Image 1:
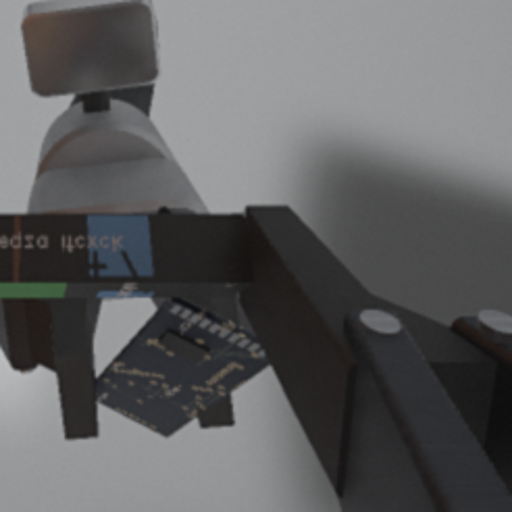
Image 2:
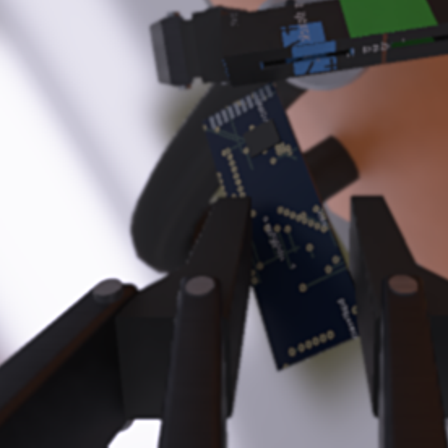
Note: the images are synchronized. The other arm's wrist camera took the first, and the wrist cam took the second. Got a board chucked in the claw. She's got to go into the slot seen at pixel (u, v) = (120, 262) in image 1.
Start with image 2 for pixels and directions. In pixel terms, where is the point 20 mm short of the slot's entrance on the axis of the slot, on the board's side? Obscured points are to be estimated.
[319, 119]
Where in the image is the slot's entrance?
[307, 59]
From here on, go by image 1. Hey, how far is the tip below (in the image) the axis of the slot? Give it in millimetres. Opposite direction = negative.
11.0
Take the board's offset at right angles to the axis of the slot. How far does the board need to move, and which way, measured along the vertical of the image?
11.0 mm toward the top
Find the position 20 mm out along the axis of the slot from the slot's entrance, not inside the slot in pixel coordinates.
[110, 280]
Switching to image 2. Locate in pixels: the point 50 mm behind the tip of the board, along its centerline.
[302, 289]
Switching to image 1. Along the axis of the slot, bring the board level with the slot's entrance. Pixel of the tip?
[229, 322]
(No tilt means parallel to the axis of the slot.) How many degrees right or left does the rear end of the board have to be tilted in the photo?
12° right.
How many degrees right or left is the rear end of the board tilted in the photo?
12° left.
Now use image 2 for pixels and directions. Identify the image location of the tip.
[238, 102]
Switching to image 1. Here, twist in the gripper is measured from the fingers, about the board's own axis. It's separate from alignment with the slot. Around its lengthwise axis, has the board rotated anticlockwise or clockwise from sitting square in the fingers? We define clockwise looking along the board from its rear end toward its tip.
anticlockwise
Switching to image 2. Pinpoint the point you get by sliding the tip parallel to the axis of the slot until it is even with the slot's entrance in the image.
[237, 97]
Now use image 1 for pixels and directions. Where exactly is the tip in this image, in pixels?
[227, 323]
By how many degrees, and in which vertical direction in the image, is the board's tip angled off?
13° up
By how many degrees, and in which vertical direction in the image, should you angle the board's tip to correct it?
13° down
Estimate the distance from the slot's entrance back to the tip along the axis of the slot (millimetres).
1.5 mm
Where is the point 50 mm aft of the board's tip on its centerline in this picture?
[142, 399]
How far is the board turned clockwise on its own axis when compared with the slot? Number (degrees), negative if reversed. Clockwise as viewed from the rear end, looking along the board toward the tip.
-23
